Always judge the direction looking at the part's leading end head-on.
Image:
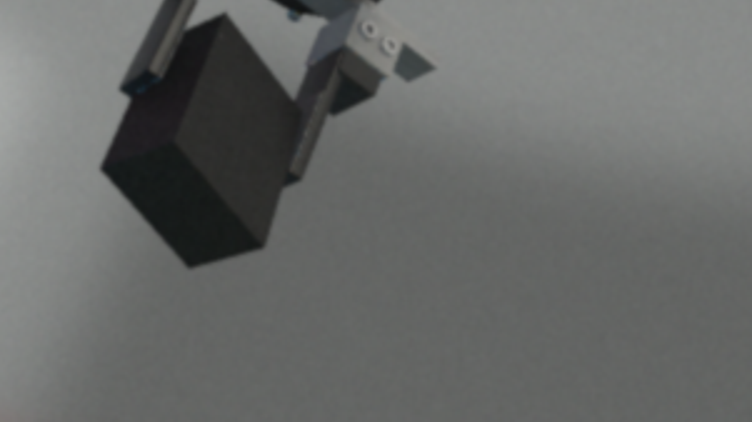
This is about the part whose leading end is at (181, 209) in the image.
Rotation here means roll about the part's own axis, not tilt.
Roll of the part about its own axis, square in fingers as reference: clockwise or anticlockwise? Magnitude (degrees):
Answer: Clockwise, 16°

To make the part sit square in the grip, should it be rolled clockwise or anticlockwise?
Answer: Anticlockwise
